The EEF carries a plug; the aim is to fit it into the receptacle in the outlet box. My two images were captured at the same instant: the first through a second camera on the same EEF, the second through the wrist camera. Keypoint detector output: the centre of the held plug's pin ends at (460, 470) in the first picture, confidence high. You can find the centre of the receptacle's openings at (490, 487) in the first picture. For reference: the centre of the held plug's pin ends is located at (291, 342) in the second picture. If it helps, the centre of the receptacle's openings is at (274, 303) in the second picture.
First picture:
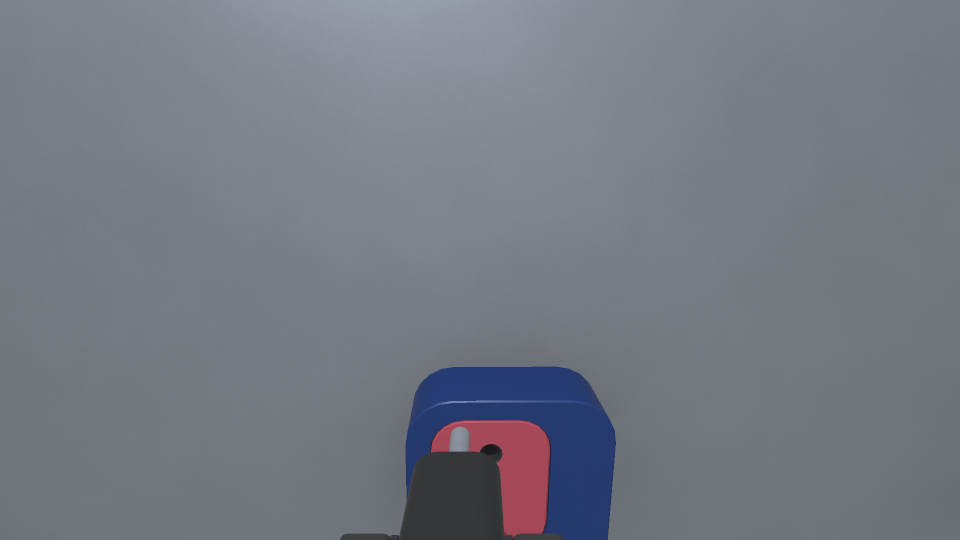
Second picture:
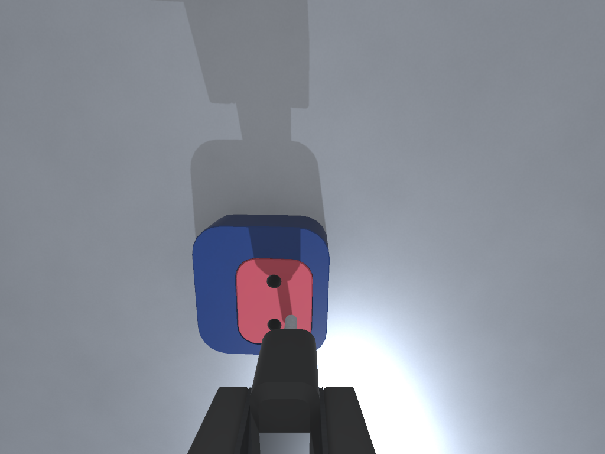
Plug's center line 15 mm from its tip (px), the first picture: (457, 517)
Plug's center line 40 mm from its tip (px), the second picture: (285, 441)
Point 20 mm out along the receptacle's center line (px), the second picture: (266, 333)
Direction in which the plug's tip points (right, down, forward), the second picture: [0.00, -0.24, 0.97]
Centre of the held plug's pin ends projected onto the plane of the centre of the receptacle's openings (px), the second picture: (293, 328)
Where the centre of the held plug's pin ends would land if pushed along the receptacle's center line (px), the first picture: (460, 449)

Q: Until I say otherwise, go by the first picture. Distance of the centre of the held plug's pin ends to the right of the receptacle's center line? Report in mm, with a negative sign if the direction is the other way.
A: -7.0

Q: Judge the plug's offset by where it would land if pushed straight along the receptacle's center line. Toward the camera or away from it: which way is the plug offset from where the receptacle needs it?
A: Toward

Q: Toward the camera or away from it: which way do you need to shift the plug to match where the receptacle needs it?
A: Away

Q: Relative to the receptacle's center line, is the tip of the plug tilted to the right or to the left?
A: Right

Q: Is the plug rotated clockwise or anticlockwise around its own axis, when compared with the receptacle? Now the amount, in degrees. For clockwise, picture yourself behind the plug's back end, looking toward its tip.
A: Anticlockwise, 1 deg

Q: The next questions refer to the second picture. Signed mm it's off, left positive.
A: -9.2 mm
